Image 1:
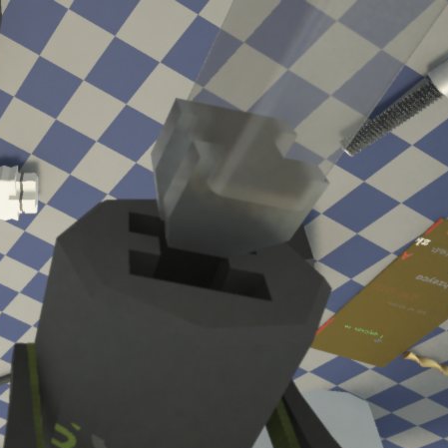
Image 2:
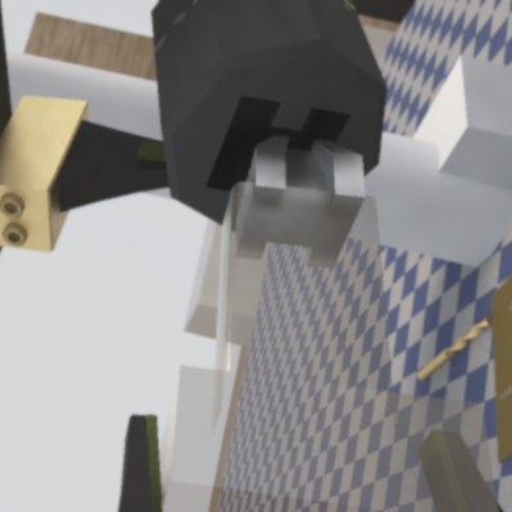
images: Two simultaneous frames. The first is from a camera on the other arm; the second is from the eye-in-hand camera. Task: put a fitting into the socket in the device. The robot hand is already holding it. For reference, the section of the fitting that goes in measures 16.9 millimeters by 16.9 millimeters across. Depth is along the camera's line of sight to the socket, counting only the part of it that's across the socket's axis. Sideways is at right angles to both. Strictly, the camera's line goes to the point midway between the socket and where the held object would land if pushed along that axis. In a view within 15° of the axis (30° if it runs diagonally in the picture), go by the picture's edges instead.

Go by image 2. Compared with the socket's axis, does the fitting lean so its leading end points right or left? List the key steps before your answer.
Leading end at (295, 159)
50 mm back along its center line: (298, 399)
If it were straight, that would be at (352, 382)
The difference has a component of 56.5 px left
At about 7.54 px/mm, that's 56.5 / 7.54 = 7.5 mm
Its tail end leans asin(7.5 / 50) = 9° that way, so its leading end points right
Answer: right

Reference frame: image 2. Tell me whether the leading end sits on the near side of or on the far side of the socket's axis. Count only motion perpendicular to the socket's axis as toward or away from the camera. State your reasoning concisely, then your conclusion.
Image 2: leading end at (295, 159), socket at (274, 152)
Image 1: leading end at (192, 233), socket at (193, 252)
Let g be the gap along the axis, d the offset away from image 2's camera, and s the offset to the right in image 2
s ≈ 3.1 mm
In image 2 it looks 2.1 mm out along the axis: 0.61 g + 0.79 d - 0.01 s = 2.1
In image 1 it looks 2.7 mm out along the axis: 0.88 g + 0.35 d + 0.32 s = 2.7
Solving: g = 1.3 mm, d = 1.7 mm
Answer: far side

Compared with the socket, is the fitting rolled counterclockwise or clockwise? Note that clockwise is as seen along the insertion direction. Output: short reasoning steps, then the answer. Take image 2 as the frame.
Across its leading end, its midline runs from (268, 156) to (322, 162)
Matched to the socket, that would run from (269, 153) to (320, 165)
So it's rolled about 9° counterclockwise
Answer: counterclockwise

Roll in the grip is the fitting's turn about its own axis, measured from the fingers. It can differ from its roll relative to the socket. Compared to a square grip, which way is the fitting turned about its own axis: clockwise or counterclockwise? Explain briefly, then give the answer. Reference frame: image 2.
Across its leading end, its midline runs from (268, 156) to (322, 162)
Square in the fingers, that would run from (268, 155) to (322, 162)
So it's rolled about 2° counterclockwise
Answer: counterclockwise

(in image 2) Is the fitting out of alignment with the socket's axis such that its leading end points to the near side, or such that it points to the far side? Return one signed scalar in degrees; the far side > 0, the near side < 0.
-3
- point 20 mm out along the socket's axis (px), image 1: (241, 124)
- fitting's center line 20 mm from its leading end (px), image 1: (259, 116)
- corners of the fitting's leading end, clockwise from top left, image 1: (158, 210), (215, 221), (229, 258), (168, 246)
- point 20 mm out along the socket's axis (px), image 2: (291, 228)
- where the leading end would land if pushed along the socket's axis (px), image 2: (294, 155)
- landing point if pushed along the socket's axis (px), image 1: (190, 240)
